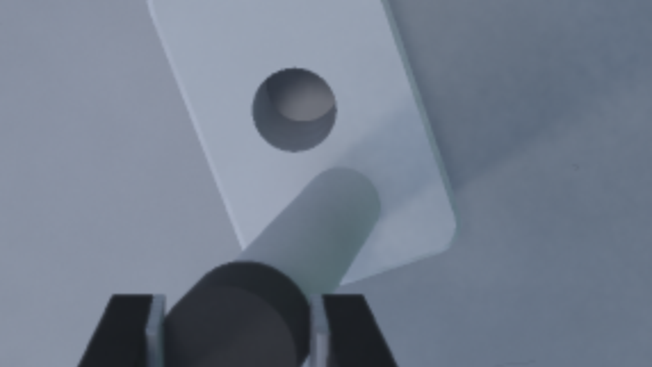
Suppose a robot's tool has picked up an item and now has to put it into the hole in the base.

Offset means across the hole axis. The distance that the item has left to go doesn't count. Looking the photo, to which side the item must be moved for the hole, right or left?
Left

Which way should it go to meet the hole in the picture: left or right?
Left

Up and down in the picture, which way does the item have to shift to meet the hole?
Up

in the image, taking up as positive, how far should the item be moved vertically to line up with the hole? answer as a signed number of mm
+22 mm

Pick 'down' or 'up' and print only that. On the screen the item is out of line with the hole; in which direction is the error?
down

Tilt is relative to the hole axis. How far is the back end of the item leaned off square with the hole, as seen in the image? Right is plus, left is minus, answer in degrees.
-9°

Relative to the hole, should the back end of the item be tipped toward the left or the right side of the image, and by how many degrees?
Toward the right side, 9 degrees
